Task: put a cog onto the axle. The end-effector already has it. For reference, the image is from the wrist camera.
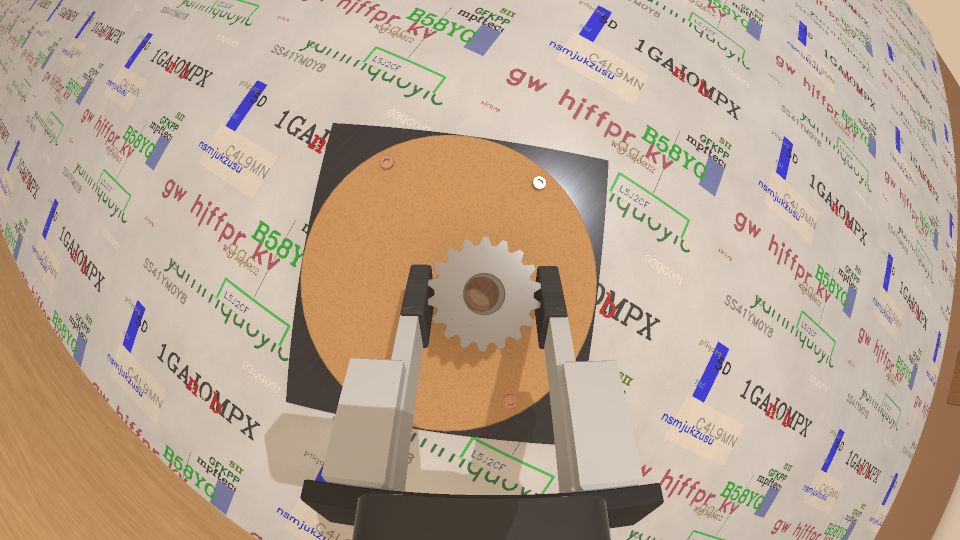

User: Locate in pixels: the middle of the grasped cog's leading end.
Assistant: [484, 294]

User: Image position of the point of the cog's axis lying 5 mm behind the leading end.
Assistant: [484, 294]

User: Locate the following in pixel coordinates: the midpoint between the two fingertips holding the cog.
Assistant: [484, 283]

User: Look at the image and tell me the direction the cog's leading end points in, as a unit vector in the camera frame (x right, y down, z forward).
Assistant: [0.00, 0.06, 1.00]

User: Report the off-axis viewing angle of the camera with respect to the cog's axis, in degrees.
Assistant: 0°

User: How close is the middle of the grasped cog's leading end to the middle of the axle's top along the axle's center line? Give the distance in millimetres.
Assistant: Hard to tell when looking along the axis: about 5 to 22 mm. A side view would help.

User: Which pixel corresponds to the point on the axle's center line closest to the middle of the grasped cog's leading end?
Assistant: [483, 292]

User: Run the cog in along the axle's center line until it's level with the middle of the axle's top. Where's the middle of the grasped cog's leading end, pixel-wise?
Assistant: [483, 294]

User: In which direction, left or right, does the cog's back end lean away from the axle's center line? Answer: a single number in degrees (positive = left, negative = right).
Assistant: 3

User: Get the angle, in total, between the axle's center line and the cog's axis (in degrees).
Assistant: 3°
